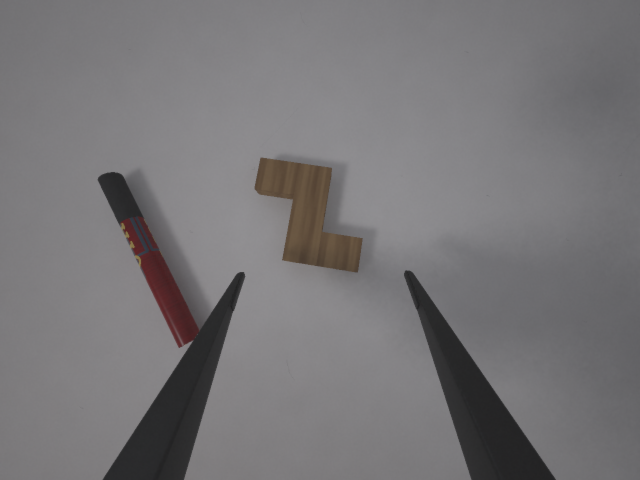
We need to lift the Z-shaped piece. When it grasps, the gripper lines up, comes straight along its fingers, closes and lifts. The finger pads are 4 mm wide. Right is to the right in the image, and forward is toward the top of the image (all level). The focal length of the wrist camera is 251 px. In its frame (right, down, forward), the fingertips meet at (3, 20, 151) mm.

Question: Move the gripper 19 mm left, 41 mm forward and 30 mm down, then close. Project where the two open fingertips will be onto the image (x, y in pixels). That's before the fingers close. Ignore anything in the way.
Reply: (234, 218) and (363, 216)

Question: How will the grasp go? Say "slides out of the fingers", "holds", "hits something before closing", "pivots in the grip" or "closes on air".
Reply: holds

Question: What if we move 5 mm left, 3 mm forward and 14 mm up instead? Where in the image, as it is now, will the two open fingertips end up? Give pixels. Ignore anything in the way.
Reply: (227, 268) and (402, 266)

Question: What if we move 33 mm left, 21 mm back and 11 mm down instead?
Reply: (197, 307) and (347, 305)
